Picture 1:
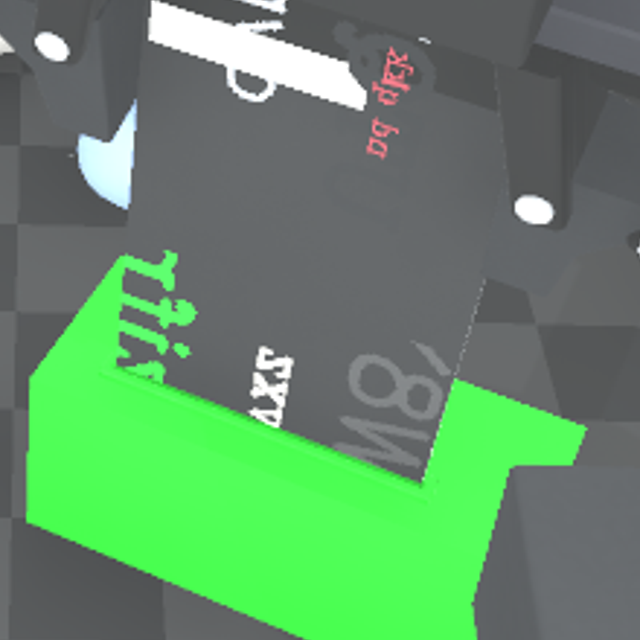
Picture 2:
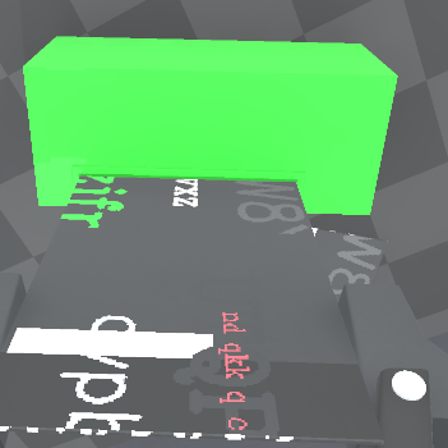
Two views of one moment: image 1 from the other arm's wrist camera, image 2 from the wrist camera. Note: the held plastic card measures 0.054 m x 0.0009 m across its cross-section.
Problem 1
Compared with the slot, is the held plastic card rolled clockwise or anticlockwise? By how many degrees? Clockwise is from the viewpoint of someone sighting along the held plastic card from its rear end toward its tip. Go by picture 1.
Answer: 0.0°
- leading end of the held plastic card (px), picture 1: (265, 421)
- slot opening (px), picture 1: (265, 422)
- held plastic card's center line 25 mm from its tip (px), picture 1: (286, 310)
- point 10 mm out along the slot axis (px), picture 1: (273, 380)
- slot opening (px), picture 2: (187, 180)
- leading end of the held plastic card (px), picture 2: (187, 180)
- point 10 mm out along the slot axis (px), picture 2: (186, 196)
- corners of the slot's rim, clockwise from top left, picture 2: (81, 174), (294, 180), (293, 186), (82, 180)
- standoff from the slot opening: 0 mm
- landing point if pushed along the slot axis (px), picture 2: (187, 180)
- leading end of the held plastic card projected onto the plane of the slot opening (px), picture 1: (265, 422)
